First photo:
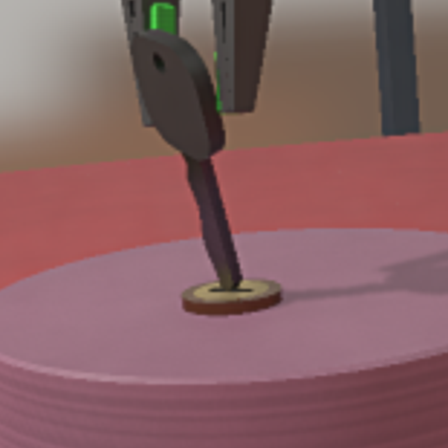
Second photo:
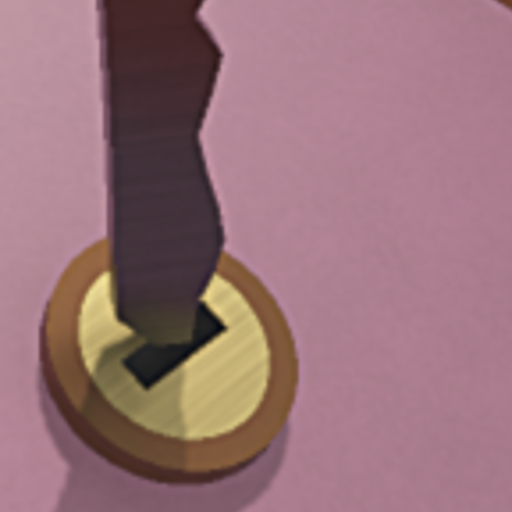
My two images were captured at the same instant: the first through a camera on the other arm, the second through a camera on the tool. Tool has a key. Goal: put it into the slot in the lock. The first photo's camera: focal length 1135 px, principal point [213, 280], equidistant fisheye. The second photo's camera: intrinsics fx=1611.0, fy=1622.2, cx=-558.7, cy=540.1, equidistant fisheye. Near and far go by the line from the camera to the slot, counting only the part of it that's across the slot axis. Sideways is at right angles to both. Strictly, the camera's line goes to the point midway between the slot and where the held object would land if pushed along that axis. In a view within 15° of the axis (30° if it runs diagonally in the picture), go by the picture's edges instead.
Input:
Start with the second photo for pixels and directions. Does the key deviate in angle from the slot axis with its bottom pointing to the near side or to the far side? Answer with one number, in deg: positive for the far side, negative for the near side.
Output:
-6
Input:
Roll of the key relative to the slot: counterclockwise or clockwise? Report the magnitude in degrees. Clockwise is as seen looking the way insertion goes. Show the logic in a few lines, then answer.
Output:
Across its bottom, its midline runs from [152, 334] to [187, 329]
Matched to the slot, that would run from [157, 341] to [181, 323]
So it's rolled about 34° clockwise
=> 34 degrees clockwise
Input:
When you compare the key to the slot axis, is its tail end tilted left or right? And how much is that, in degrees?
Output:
21 degrees left
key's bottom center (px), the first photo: [229, 287]
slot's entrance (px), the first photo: [231, 290]
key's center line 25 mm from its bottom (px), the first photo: [198, 173]
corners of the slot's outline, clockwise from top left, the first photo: [206, 291], [213, 287], [255, 288], [249, 292]
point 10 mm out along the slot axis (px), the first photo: [226, 238]
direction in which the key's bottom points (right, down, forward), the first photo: [0.23, 0.82, 0.53]
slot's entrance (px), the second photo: [175, 345]
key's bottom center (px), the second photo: [169, 332]
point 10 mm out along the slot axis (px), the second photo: [219, 271]
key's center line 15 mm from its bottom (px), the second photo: [171, 163]
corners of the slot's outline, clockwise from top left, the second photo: [119, 361], [203, 299], [229, 328], [145, 392]
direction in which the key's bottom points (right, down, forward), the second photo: [0.30, 0.62, 0.73]
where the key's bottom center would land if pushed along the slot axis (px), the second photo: [166, 337]
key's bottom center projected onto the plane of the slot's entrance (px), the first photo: [230, 291]
